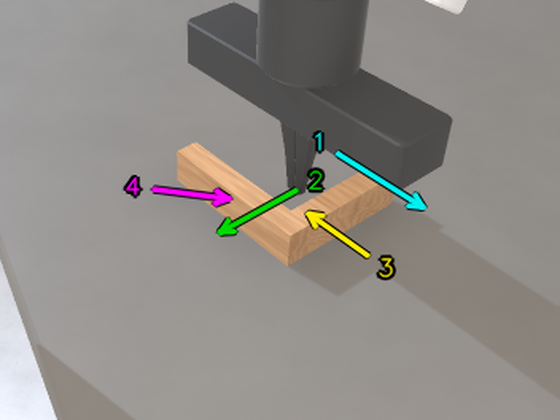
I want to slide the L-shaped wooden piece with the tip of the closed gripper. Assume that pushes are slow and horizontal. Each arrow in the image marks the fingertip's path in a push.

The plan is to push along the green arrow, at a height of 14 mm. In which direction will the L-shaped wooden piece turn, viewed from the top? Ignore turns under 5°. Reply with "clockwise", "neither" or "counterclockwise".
neither
